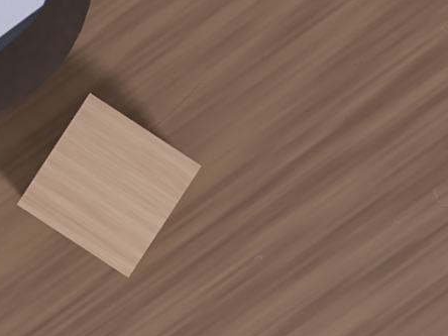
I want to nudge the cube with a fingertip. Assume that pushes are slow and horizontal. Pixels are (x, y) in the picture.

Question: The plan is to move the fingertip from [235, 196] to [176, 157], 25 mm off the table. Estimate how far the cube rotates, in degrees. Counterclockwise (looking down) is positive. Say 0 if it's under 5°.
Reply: 11

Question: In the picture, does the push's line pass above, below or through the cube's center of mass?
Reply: Above it

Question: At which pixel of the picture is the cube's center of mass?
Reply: [108, 185]
